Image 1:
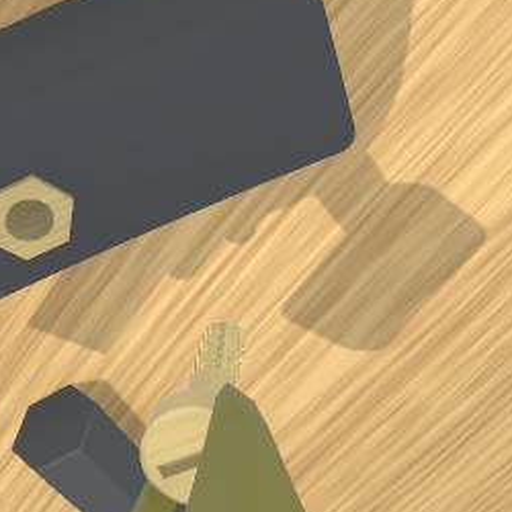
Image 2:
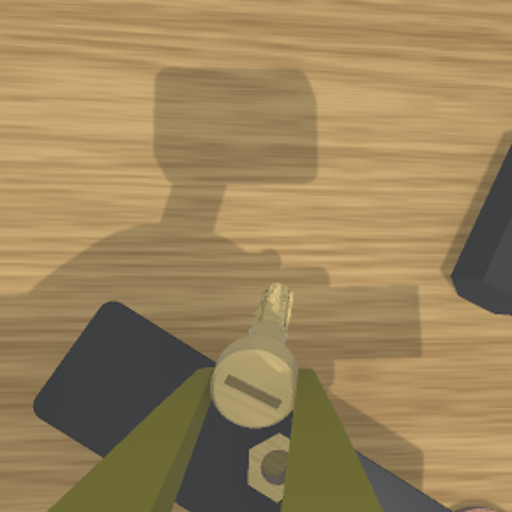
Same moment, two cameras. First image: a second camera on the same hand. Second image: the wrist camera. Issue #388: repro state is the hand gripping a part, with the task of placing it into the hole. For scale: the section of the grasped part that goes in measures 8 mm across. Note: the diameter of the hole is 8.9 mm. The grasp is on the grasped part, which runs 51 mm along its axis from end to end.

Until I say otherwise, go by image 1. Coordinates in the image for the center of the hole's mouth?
(29, 220)
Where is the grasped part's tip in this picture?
(224, 338)
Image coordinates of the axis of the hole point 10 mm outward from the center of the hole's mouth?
(33, 253)
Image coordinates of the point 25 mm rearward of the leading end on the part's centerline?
(212, 387)
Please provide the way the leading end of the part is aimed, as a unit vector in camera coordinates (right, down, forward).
[0.00, -0.35, 0.94]
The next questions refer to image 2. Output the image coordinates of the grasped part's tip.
(277, 297)
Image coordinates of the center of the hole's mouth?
(278, 467)
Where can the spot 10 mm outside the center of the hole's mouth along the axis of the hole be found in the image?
(280, 470)
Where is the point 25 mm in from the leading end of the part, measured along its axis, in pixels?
(267, 335)
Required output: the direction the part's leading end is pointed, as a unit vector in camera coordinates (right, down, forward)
[0.00, -0.35, 0.94]
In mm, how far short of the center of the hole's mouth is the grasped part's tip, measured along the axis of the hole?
11.3 mm
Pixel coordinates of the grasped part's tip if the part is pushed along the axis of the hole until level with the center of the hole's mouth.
(275, 305)
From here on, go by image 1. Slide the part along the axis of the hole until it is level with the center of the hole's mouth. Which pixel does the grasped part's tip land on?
(210, 302)
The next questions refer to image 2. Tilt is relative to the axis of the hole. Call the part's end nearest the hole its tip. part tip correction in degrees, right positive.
-7
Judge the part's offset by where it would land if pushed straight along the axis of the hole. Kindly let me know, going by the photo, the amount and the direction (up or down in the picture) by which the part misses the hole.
Up, 42.0 mm
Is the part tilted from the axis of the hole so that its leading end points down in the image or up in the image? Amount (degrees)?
30° up
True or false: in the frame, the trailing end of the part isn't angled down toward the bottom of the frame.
False
